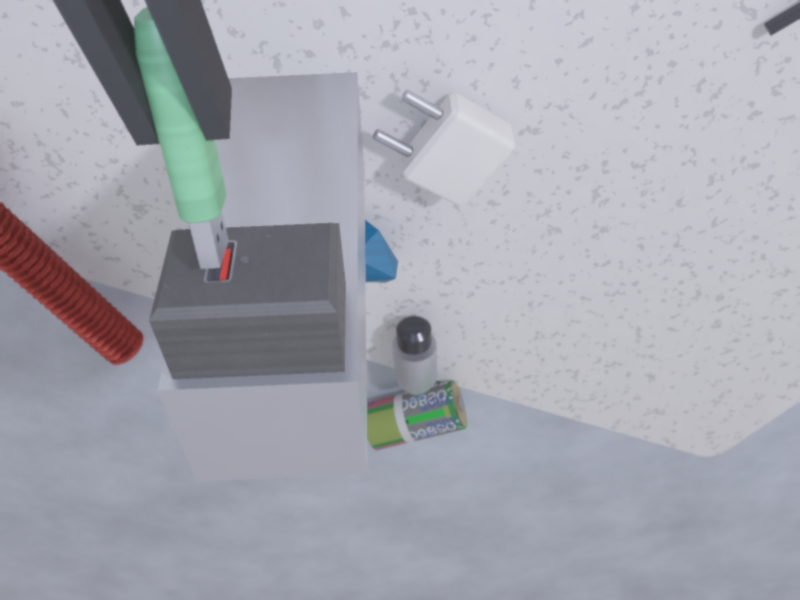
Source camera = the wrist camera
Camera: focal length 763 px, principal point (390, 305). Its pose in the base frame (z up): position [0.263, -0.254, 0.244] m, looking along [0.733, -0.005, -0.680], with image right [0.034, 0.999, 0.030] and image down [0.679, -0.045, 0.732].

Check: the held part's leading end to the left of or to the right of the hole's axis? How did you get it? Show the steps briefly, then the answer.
Tip at (215, 254), hole at (220, 261)
Gap along the axis ≈ 1.4 mm
Pushed straight in, it lands at (216, 259)
Its miss has a component of 3.9 px to the left
Scale that way ≈ 4.51 px/mm
Offset = 3.9 / 4.51 = 0.9 mm
Answer: Left
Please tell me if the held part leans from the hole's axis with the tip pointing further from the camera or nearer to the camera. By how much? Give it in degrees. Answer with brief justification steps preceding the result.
If it were straight, the held part would be seen about 49° from end-on
It's seen about 60° from end-on
Its rear end leans 60 - 49 = 11° further from the camera, so its tip points nearer to the camera
Answer: 11 degrees nearer
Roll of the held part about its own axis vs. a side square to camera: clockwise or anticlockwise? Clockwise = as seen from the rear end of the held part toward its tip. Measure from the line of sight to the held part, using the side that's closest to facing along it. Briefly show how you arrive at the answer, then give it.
Across its tip, its midline runs from (205, 255) to (224, 254)
Square to the camera, that would run from (205, 256) to (224, 252)
So it's rolled about 16° clockwise
Answer: Clockwise
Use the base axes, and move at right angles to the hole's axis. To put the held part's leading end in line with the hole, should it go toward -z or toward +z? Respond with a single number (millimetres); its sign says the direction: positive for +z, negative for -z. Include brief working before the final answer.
Move to the right ≈ 0.9 mm, along [0.00, 0.95, -0.30]
Move further from the camera ≈ -1.1 mm, along [0.00, -0.30, -0.95]
z: 0.9 × -0.3 + -1.1 × -0.95 = 0.8 mm
Answer: 0.8
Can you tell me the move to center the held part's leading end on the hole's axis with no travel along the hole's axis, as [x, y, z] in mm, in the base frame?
[0.0, 1.2, 0.8]
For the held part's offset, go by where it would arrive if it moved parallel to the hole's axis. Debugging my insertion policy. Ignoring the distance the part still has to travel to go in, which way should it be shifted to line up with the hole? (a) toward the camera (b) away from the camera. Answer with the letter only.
a
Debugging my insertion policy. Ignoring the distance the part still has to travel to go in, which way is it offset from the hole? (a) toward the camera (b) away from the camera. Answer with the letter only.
b
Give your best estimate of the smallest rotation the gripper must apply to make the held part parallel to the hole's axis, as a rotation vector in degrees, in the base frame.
[0, 12, -2]
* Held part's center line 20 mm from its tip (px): (195, 173)
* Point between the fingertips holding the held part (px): (186, 120)
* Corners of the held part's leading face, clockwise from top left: (209, 241), (229, 240), (220, 268), (200, 269)
